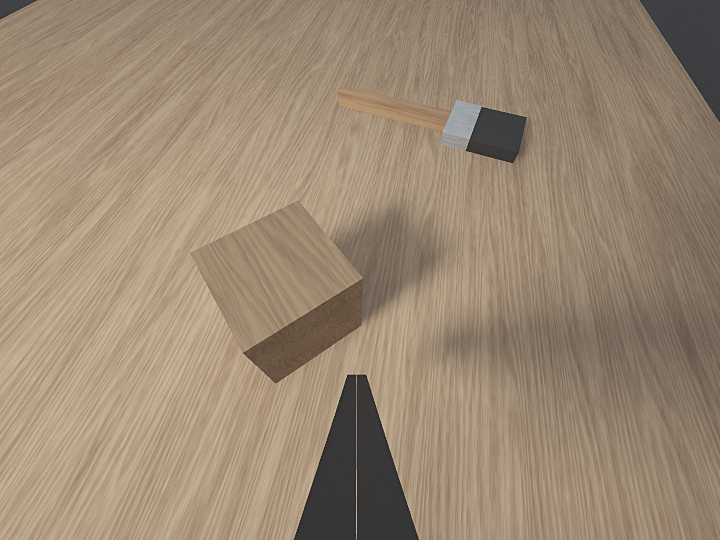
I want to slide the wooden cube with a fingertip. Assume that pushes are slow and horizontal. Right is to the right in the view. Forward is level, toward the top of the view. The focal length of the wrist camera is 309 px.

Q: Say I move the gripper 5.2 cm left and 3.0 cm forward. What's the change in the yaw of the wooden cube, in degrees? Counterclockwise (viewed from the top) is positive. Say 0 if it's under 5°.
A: -25

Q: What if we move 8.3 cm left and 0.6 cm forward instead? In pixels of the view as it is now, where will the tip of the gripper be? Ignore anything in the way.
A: (174, 374)

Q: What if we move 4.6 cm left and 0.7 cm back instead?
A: (250, 405)

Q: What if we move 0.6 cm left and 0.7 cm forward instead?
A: (344, 373)

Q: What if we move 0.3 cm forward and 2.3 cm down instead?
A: (356, 391)

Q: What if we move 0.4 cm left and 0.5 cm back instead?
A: (348, 402)

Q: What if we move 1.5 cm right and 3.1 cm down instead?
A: (385, 400)
